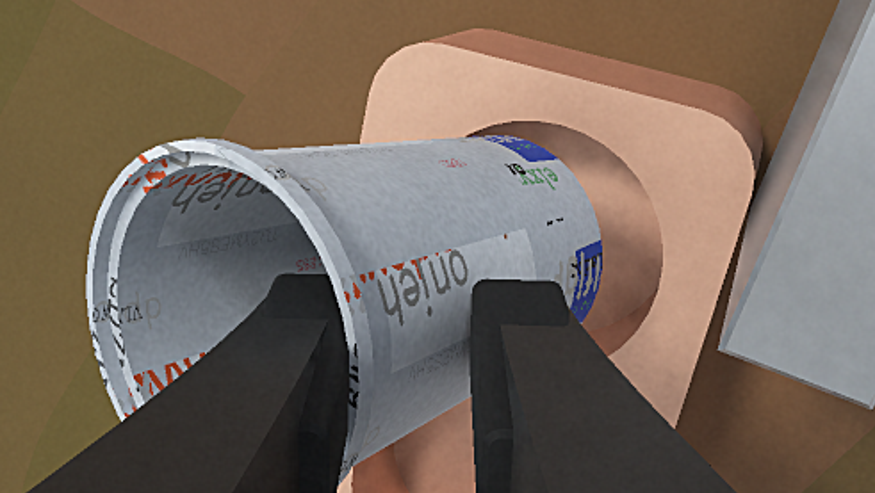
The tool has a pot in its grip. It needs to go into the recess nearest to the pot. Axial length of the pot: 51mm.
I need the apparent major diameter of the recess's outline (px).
264

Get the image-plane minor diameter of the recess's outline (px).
249

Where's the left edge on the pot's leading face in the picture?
(415, 231)

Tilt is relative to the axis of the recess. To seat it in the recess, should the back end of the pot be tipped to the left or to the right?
right

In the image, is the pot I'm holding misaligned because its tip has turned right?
Yes

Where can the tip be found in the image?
(503, 247)

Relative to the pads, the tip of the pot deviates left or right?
Right

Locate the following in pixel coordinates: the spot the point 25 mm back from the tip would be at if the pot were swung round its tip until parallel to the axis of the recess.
(447, 302)

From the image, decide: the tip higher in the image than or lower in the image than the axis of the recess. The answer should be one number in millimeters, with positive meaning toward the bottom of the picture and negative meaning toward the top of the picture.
-5

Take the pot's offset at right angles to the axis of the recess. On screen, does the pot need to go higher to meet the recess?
No

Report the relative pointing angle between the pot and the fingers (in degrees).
36

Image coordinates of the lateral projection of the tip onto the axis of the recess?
(503, 280)

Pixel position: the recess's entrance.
(528, 253)

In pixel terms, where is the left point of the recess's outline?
(403, 242)

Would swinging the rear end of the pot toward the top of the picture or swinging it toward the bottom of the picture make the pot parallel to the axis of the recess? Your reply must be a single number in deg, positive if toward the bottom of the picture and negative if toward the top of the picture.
2

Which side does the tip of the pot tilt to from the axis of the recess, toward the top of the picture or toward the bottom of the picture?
Down

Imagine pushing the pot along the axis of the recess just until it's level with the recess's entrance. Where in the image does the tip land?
(528, 222)
